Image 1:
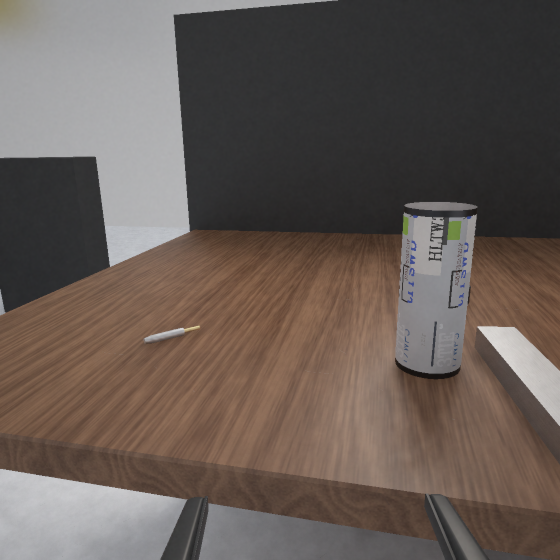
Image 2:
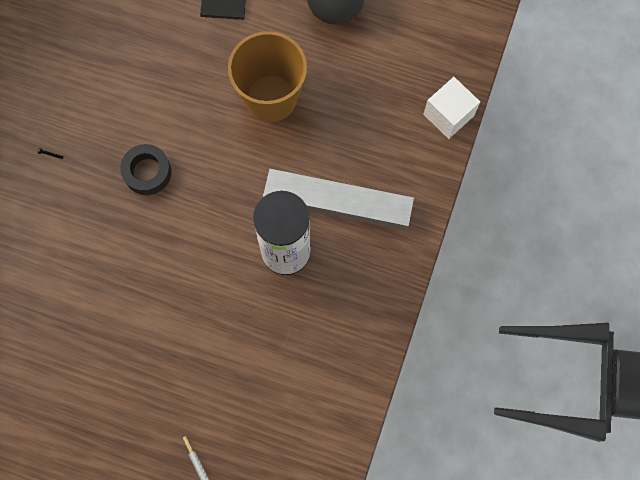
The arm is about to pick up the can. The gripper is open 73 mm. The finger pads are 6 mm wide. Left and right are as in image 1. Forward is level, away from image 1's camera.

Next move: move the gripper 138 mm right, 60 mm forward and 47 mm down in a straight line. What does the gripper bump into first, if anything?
The table
